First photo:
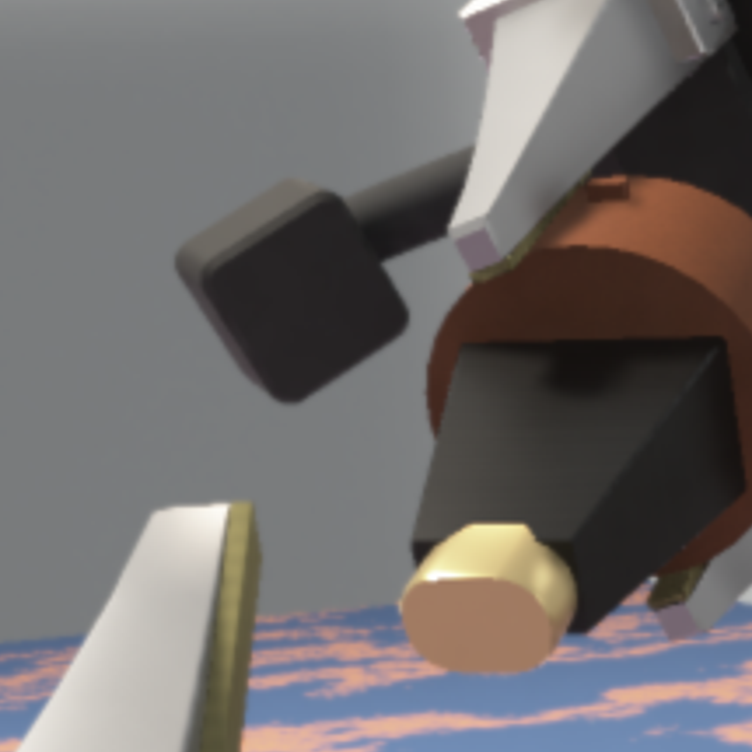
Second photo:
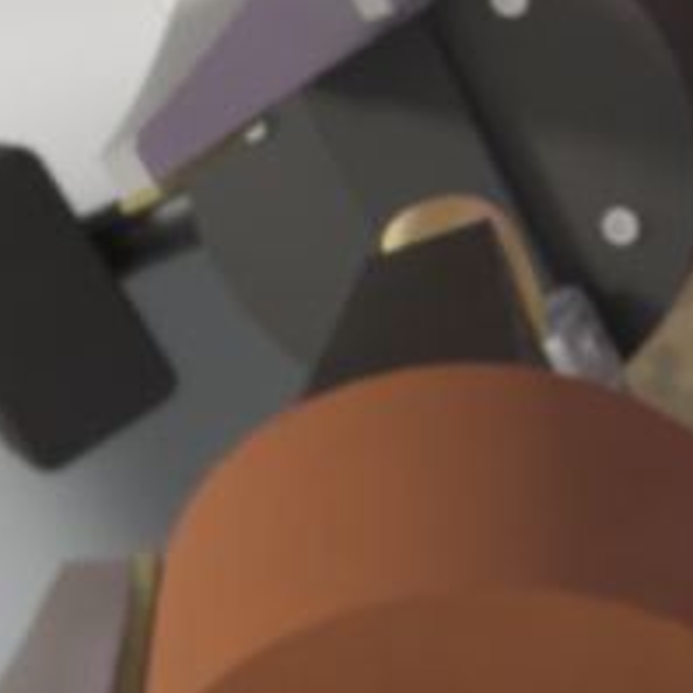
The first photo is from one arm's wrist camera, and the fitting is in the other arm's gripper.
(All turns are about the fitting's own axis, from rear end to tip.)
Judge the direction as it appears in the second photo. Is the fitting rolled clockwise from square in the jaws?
No

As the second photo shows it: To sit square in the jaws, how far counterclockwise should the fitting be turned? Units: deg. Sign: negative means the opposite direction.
-18.5
